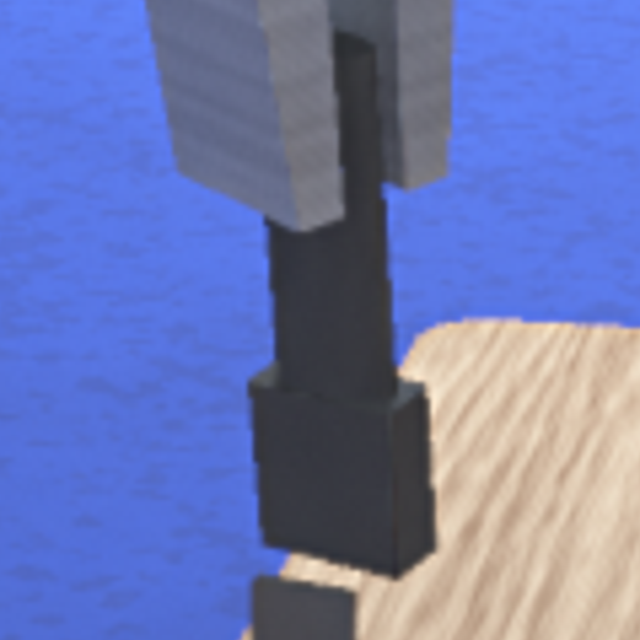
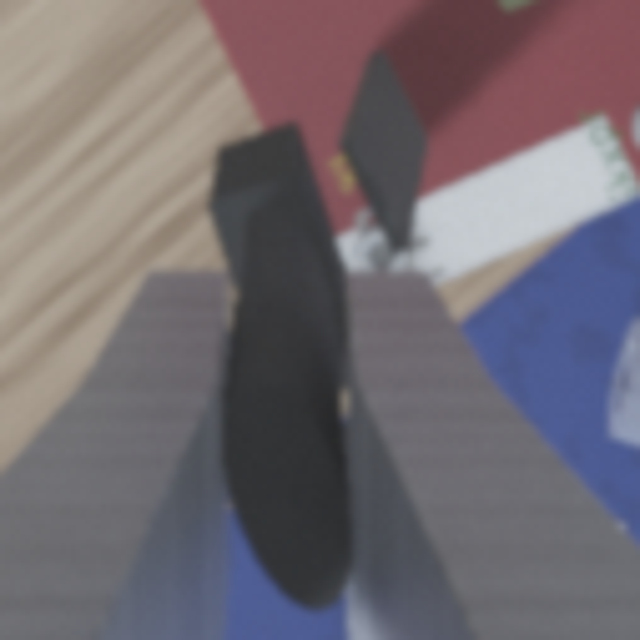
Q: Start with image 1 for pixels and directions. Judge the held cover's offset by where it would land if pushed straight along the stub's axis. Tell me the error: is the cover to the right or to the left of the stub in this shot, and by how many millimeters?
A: To the right, 4.3 millimeters
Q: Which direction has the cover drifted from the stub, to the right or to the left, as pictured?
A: It has drifted to the right.
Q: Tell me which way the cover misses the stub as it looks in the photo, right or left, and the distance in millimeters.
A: Right, 4.3 millimeters
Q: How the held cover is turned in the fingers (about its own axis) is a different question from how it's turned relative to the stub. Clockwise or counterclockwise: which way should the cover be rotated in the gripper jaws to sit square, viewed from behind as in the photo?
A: Clockwise
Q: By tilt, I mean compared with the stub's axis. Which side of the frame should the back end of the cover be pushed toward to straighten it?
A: Right
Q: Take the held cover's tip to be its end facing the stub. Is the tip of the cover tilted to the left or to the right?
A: The tip is tilted to the right.
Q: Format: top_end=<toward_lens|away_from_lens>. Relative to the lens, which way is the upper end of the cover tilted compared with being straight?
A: top_end=toward_lens
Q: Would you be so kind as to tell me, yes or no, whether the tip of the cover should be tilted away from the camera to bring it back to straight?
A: No
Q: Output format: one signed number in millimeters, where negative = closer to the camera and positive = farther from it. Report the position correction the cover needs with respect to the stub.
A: -5.7
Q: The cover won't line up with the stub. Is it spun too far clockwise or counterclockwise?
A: It's spun 8° too far clockwise.
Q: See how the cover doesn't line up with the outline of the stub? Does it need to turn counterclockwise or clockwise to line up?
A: counterclockwise
